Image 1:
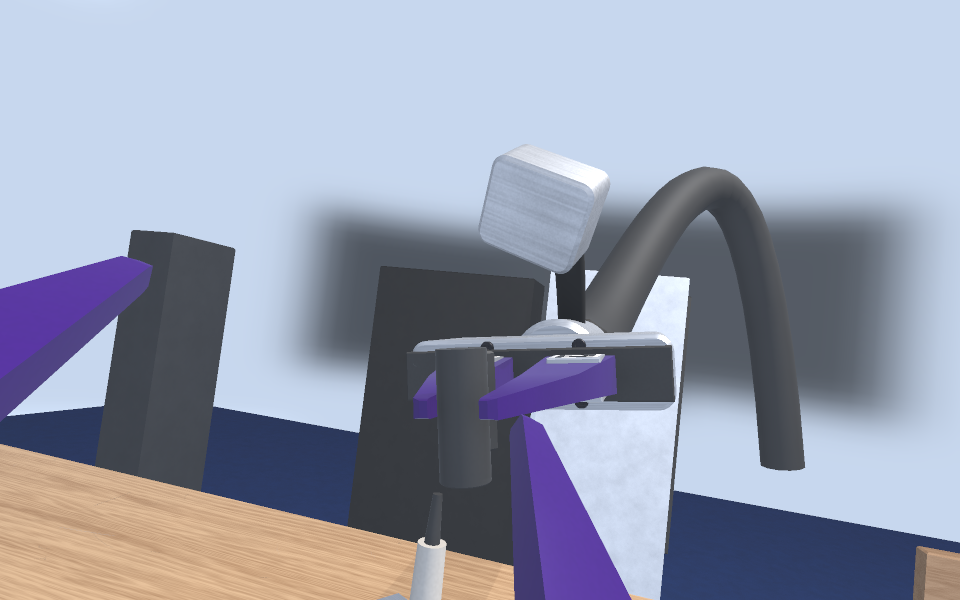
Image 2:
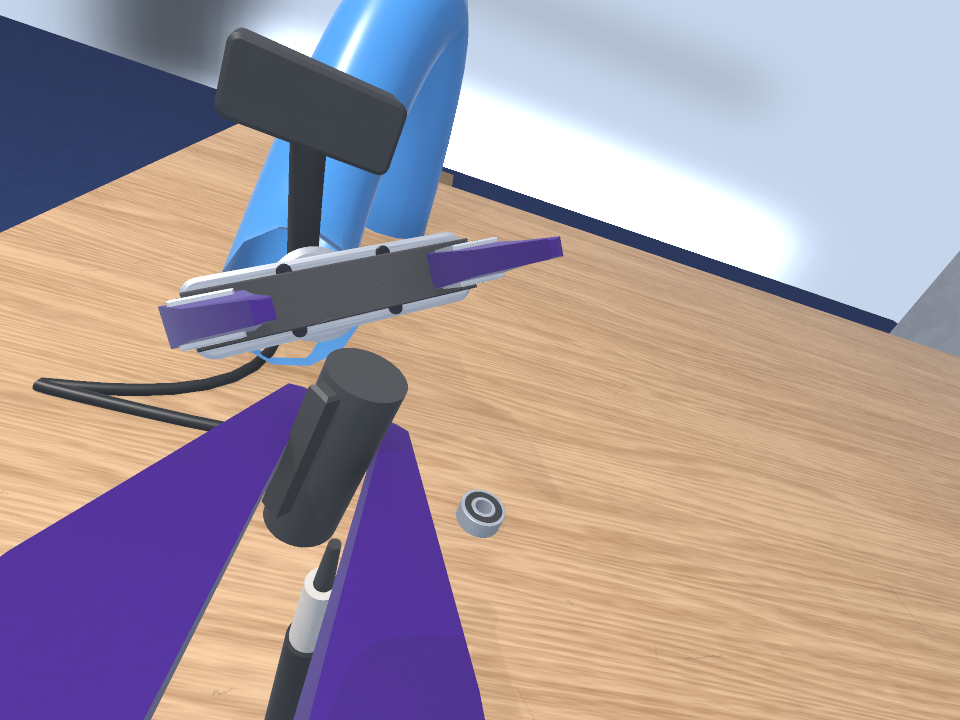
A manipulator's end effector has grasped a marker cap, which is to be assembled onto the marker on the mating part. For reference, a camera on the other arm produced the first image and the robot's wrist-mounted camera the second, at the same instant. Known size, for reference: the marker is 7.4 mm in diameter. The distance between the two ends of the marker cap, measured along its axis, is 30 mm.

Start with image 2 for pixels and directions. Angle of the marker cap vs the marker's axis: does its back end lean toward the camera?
No
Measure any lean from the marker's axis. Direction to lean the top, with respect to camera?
Toward the camera.
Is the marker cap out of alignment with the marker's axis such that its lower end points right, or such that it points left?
Left
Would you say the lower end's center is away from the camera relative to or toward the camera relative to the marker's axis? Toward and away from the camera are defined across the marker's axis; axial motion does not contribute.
Away
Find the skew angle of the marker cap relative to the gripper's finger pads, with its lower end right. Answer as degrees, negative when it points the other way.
0
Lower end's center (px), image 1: (465, 481)
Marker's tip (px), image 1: (437, 493)
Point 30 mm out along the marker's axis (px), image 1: (453, 364)
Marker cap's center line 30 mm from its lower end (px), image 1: (460, 349)
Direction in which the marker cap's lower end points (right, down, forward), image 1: [0.04, 1.00, -0.05]
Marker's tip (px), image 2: (334, 543)
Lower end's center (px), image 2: (300, 517)
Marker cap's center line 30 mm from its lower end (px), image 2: (367, 375)
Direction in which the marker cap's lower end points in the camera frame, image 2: [-0.45, 0.78, 0.44]
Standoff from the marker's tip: 0.0041 m
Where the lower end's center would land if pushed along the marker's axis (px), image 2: (296, 533)
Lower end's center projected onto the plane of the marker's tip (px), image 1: (463, 499)
